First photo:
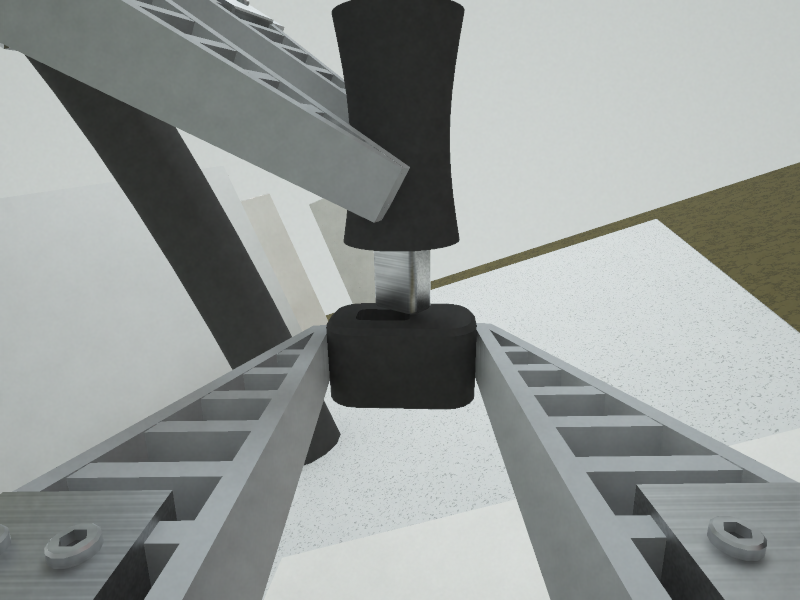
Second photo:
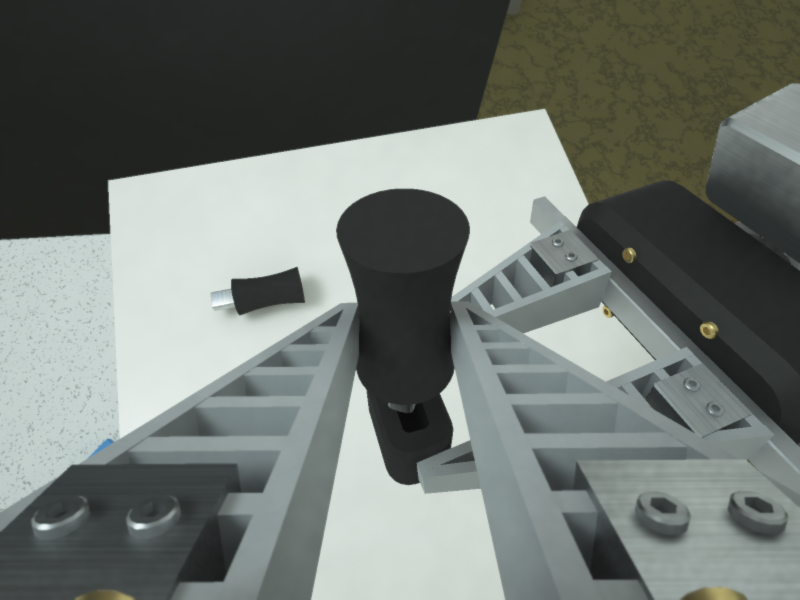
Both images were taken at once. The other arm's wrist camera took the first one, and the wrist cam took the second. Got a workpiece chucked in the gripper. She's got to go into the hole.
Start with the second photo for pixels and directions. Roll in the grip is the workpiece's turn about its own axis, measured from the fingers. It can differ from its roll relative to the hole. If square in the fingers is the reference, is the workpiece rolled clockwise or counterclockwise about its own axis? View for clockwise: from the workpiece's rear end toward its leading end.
Clockwise

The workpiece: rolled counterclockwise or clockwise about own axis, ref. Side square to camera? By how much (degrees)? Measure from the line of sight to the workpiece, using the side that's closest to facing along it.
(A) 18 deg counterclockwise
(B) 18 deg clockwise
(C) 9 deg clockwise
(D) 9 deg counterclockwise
B

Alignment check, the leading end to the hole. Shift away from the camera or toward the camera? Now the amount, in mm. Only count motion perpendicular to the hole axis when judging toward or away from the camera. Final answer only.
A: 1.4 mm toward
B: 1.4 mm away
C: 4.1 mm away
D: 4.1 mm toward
D

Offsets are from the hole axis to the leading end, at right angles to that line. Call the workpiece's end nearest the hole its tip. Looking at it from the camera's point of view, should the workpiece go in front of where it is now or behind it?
front

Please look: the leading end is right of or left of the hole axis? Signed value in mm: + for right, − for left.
-1.3

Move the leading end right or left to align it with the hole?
Right

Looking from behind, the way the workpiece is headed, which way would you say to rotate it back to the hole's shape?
Counterclockwise.

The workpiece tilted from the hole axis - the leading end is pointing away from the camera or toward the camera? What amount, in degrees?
0 deg

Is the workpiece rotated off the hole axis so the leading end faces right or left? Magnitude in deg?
0 deg

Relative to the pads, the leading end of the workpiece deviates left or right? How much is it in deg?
0 deg
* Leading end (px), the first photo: (402, 306)
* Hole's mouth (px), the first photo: (383, 314)
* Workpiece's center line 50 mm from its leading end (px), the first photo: (398, 63)
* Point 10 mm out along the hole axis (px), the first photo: (382, 272)
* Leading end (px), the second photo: (405, 393)
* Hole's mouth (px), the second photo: (410, 410)
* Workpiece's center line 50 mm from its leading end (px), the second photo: (403, 260)
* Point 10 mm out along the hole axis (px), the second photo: (410, 391)
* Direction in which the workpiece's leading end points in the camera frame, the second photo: [0.02, 0.68, 0.73]
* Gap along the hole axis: 2.0 mm
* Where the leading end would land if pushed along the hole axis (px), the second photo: (405, 397)
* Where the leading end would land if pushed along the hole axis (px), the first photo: (402, 314)

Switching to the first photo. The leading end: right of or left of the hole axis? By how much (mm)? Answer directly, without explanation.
Right, 4.3 mm
